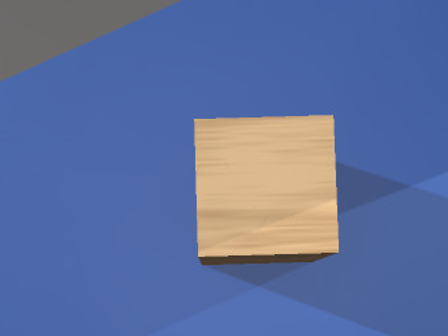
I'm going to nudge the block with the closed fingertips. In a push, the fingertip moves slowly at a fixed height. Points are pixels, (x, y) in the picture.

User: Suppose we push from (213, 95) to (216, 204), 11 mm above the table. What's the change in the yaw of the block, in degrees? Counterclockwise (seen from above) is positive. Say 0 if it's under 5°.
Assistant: 44

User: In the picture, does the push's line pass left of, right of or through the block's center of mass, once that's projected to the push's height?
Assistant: Left of it

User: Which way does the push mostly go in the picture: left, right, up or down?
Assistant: down
